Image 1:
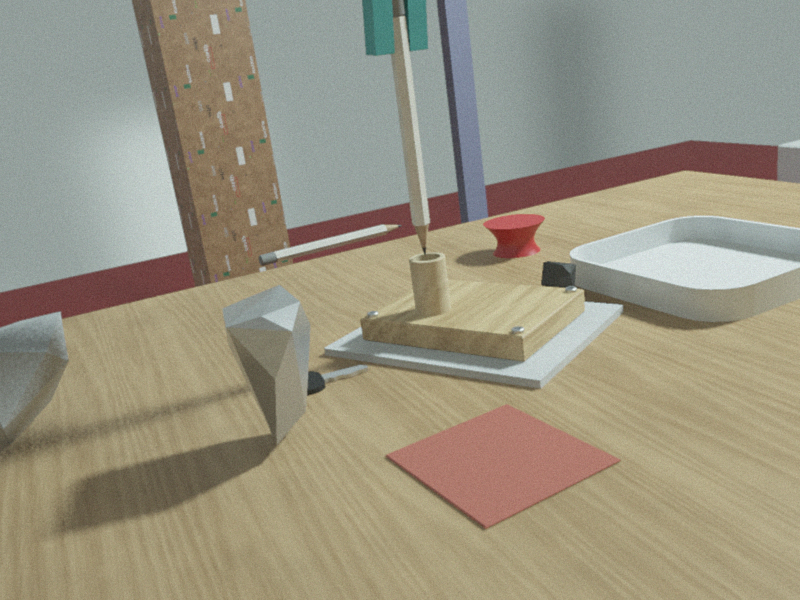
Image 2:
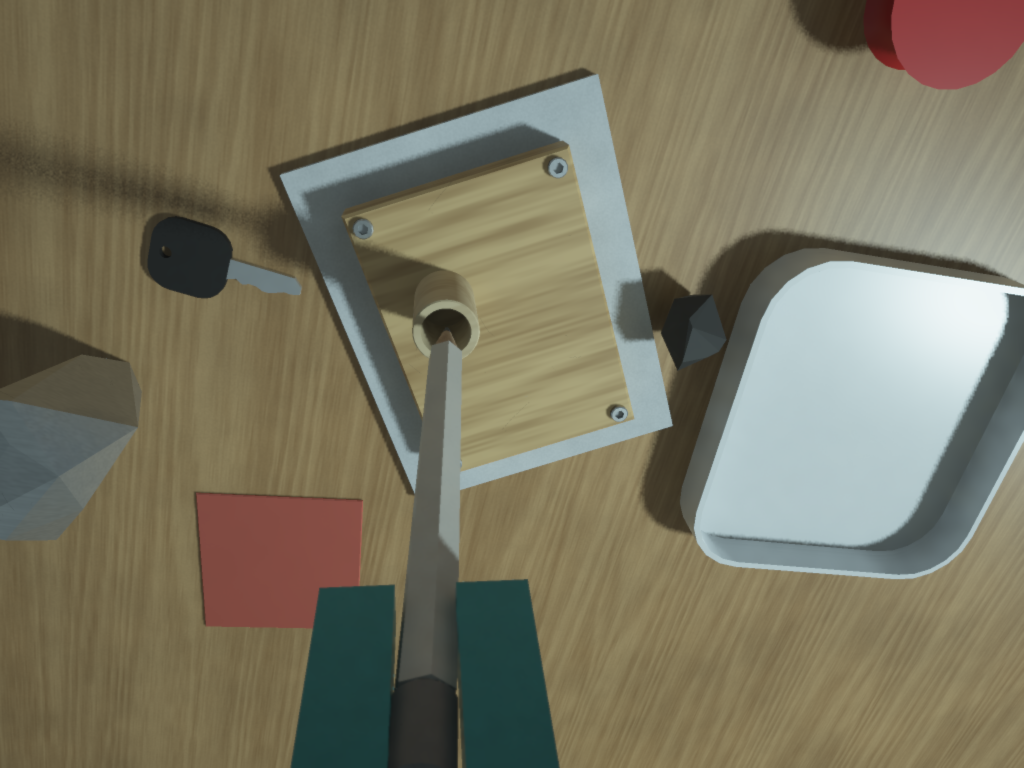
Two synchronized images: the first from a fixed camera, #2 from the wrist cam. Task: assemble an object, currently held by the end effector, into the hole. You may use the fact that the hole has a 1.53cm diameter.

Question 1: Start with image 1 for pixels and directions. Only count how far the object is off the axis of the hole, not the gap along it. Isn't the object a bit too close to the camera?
No

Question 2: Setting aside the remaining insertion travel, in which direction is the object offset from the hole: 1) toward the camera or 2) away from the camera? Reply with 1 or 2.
2

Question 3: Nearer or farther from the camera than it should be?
farther

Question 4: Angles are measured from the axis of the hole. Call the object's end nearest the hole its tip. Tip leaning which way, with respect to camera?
Away from the camera.

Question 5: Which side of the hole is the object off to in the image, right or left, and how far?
Left, 0.8 mm

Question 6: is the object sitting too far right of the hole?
no
